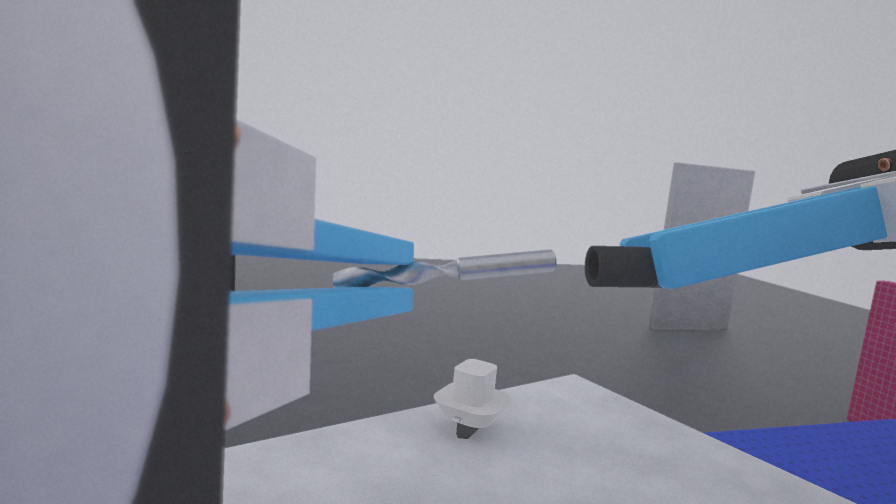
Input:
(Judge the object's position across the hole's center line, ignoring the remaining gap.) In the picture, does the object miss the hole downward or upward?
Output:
It misses upward in the picture.

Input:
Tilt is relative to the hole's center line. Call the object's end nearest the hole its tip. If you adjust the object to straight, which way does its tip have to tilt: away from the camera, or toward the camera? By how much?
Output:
Away from the camera, 3 degrees

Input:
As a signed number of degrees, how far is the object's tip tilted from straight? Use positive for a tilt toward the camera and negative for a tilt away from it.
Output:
+3°

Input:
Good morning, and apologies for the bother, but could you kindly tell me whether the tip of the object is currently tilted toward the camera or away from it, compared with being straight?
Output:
Toward

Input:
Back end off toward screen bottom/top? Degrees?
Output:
Toward screen bottom, 6°

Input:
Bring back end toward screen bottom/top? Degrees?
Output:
Toward screen top, 6°

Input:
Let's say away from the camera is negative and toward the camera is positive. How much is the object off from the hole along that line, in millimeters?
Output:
-4.0 mm

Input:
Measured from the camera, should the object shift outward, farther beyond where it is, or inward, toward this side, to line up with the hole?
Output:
Inward
